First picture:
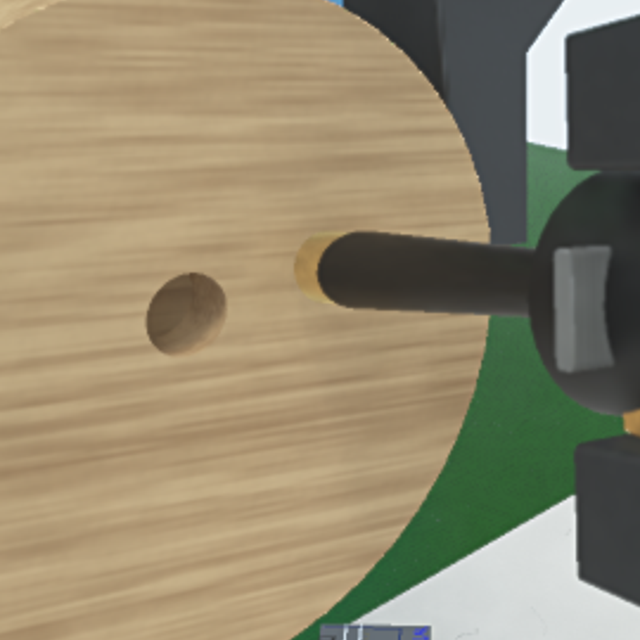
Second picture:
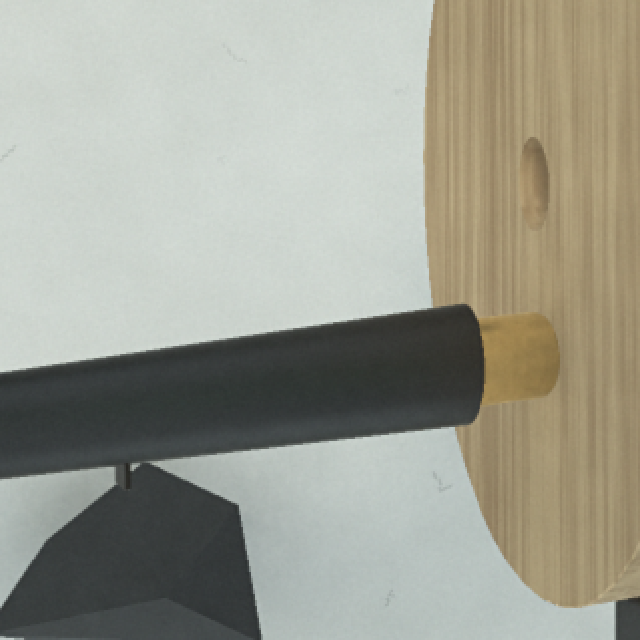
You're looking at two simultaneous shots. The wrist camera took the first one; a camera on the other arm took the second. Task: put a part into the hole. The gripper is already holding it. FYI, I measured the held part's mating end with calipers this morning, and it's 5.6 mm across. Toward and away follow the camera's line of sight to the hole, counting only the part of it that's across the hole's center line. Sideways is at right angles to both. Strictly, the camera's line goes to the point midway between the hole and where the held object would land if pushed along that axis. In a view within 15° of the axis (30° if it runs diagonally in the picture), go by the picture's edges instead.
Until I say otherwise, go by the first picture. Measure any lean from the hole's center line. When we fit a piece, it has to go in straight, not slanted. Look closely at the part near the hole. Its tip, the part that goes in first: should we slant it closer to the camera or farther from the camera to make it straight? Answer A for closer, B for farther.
A
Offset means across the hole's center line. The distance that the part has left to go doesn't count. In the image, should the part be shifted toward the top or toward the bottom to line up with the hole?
Toward the bottom
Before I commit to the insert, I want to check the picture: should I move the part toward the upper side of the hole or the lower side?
Move it toward the lower side in the picture.
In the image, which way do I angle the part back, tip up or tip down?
Tip up
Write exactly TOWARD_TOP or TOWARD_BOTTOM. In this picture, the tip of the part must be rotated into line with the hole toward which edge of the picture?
TOWARD_TOP
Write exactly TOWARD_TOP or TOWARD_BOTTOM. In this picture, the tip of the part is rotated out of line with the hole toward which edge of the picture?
TOWARD_BOTTOM
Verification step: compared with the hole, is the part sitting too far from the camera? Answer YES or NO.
YES
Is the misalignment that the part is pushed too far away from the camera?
Yes
